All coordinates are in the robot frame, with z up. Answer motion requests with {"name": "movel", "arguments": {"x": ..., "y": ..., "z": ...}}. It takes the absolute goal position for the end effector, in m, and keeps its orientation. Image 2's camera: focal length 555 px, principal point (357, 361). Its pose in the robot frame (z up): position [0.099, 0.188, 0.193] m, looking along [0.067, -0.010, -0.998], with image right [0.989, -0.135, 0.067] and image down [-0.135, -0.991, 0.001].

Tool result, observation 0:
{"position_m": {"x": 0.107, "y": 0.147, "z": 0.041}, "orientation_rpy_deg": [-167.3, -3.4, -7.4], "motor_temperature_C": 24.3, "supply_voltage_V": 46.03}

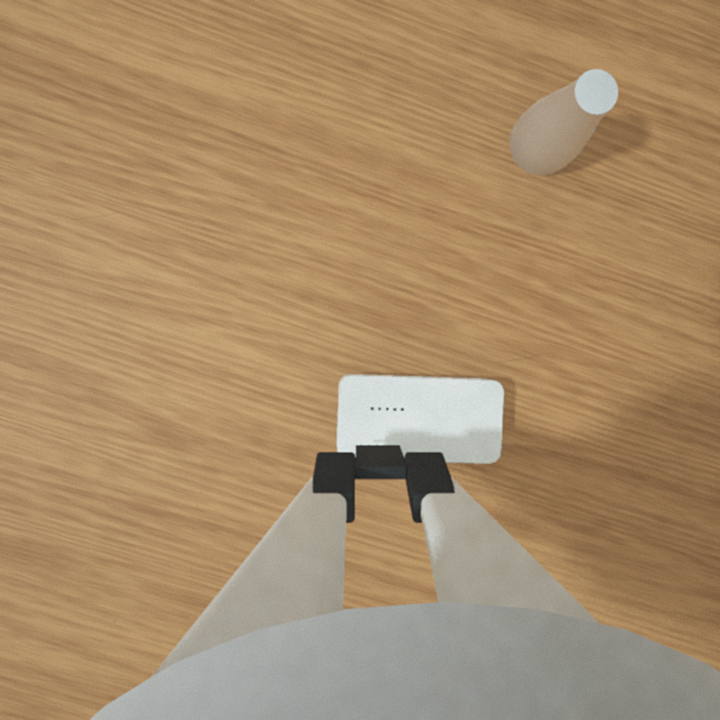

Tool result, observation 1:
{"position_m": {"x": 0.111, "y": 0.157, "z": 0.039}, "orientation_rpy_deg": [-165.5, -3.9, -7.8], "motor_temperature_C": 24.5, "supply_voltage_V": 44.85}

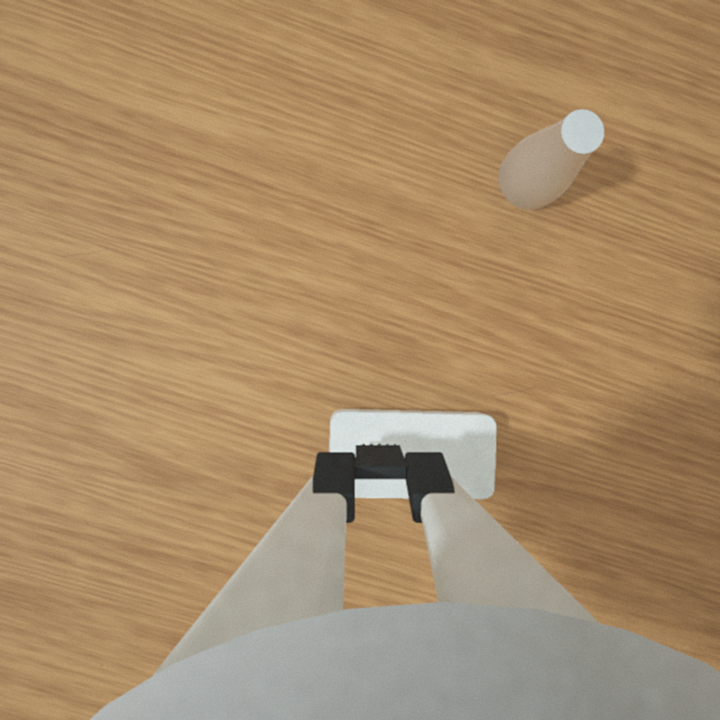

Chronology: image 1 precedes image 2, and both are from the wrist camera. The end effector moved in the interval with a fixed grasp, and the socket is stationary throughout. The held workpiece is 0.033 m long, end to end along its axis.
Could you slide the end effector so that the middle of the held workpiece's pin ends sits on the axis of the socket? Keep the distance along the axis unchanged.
{"name": "movel", "arguments": {"x": 0.112, "y": 0.156, "z": 0.039}}
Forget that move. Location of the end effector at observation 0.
{"x": 0.107, "y": 0.147, "z": 0.041}
